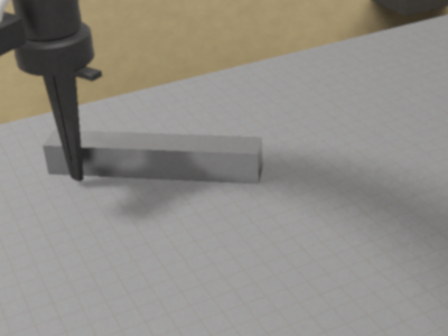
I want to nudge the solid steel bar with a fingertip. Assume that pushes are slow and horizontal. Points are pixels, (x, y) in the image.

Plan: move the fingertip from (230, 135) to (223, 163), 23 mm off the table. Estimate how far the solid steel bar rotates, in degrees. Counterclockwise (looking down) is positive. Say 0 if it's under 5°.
-18
